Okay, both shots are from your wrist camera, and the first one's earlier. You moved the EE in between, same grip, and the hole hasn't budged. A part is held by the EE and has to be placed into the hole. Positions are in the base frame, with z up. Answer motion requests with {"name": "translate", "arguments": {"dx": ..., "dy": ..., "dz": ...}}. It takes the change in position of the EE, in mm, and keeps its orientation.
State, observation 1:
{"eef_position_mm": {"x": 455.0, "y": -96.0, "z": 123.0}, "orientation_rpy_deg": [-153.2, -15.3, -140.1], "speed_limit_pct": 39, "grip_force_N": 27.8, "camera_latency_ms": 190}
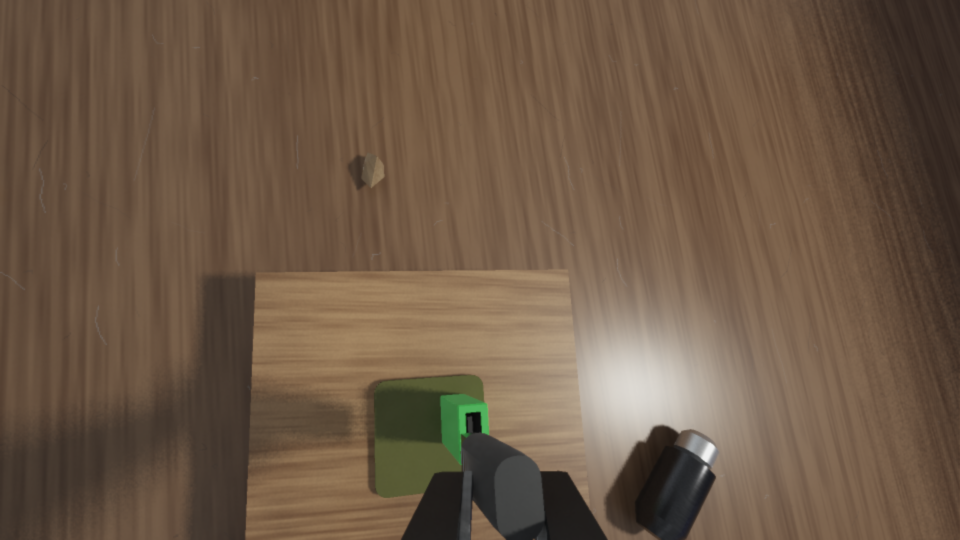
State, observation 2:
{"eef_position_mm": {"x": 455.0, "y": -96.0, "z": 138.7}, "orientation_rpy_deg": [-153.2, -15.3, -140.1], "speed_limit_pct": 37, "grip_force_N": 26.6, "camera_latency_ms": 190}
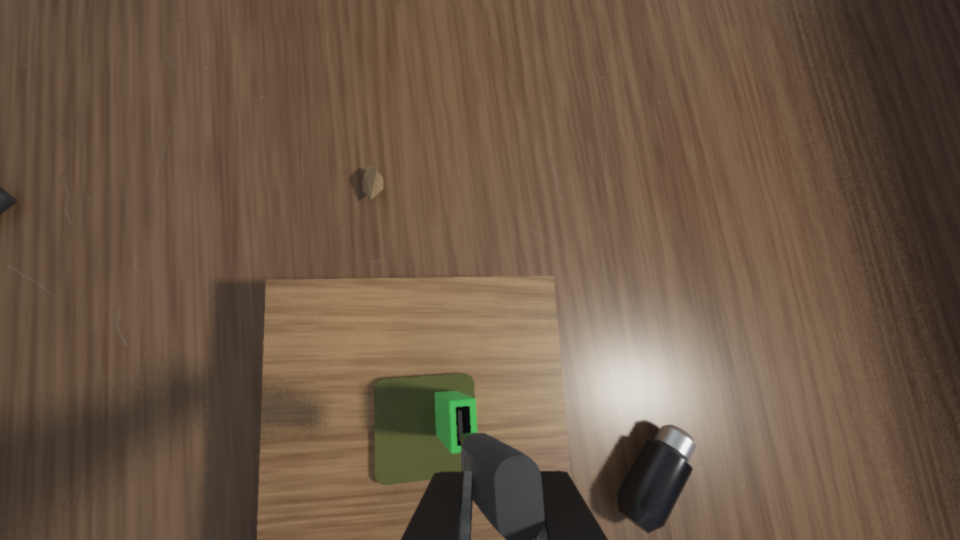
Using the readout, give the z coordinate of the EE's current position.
138.7 mm
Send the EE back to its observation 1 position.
{"name": "translate", "arguments": {"dx": 0.0, "dy": 0.0, "dz": -15.7}}
